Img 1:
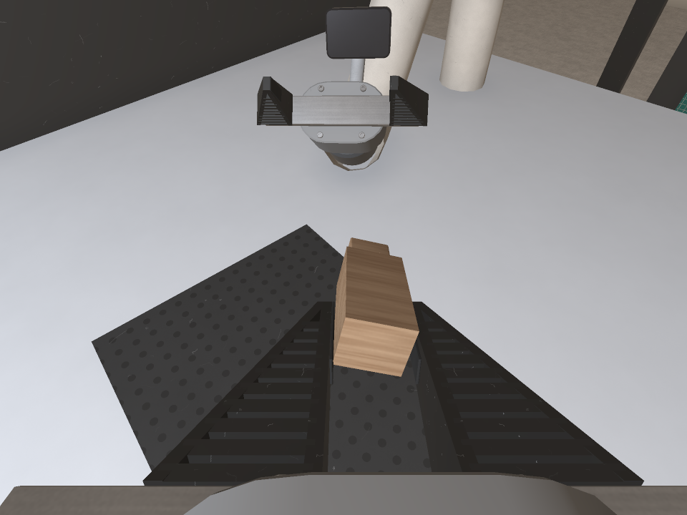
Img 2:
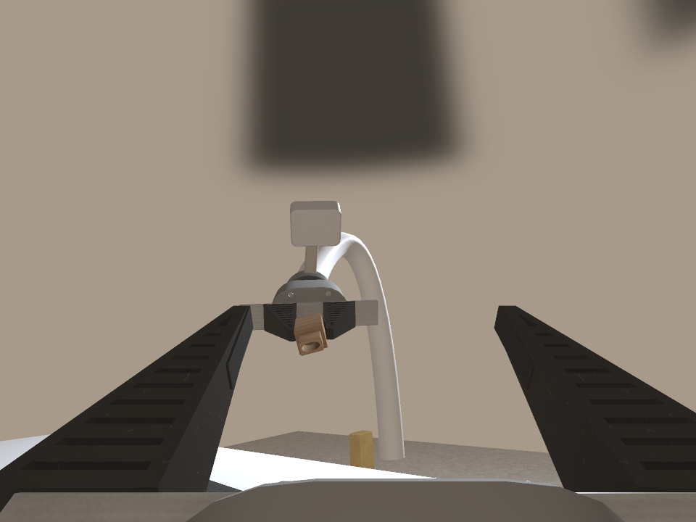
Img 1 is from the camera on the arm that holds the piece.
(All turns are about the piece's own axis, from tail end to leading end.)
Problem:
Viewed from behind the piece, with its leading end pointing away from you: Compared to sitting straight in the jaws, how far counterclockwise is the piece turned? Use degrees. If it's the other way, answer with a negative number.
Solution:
-12.7
